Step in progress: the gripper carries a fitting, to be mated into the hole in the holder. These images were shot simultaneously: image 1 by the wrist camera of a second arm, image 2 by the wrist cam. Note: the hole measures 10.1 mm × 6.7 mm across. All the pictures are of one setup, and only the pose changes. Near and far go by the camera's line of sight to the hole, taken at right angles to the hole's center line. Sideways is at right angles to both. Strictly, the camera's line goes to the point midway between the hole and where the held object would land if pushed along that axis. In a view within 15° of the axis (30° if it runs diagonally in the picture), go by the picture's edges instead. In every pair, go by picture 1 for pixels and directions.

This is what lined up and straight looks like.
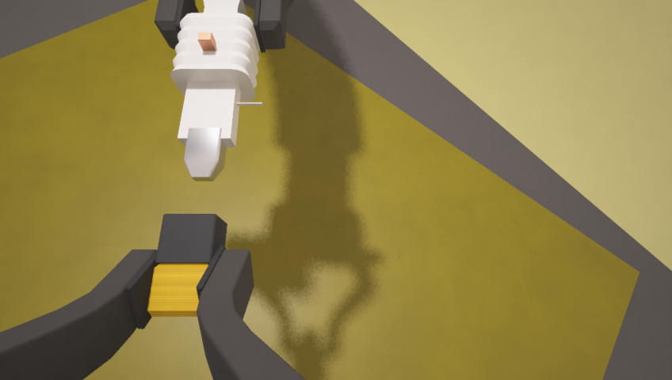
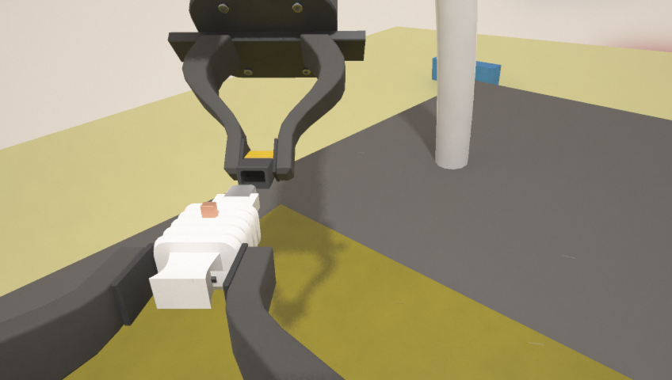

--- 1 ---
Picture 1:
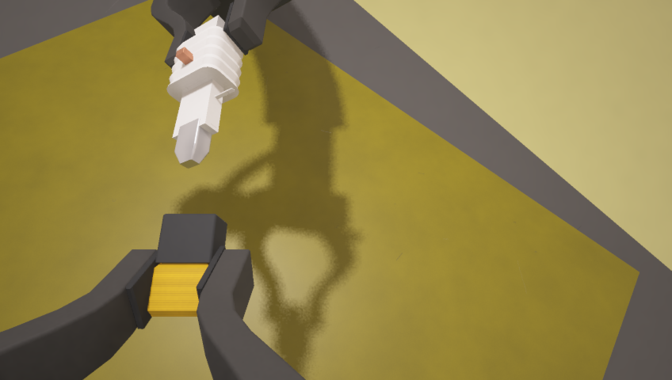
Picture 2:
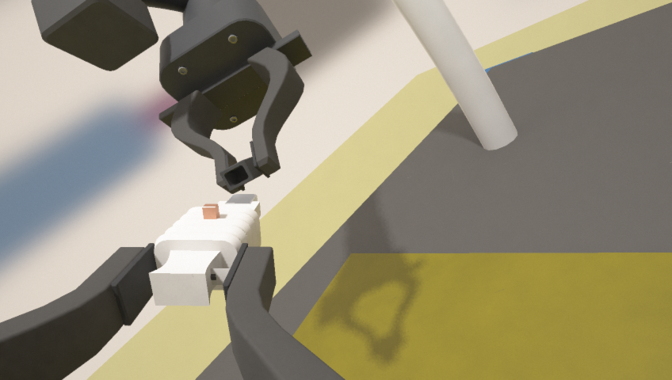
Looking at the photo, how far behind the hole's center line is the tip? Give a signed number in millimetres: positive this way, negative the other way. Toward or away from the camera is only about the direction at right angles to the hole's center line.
12.9
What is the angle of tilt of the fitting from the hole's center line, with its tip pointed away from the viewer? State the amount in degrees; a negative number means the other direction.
-8.3
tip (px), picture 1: (189, 164)
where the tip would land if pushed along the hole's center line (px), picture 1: (180, 227)
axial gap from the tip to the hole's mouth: 20.0 mm

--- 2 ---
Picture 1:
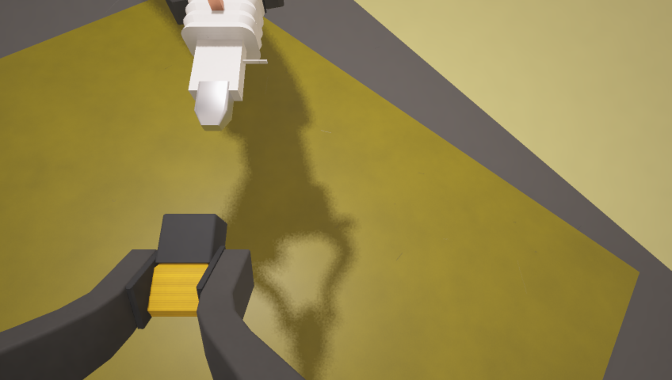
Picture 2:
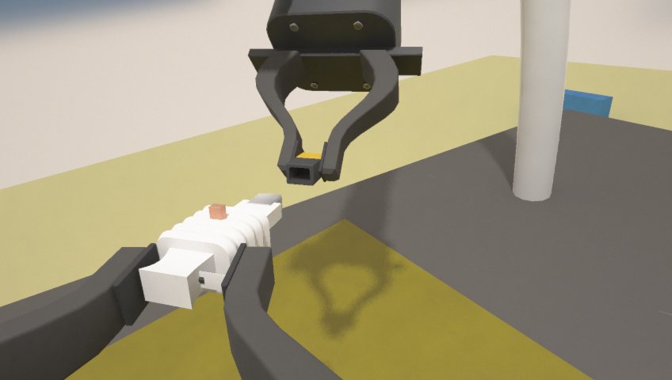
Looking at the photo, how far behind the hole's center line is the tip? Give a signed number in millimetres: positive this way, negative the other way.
1.4
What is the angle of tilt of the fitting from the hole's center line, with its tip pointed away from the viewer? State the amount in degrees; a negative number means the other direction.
0.0
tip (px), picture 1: (211, 128)
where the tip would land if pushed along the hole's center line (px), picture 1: (199, 219)
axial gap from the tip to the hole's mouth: 27.6 mm
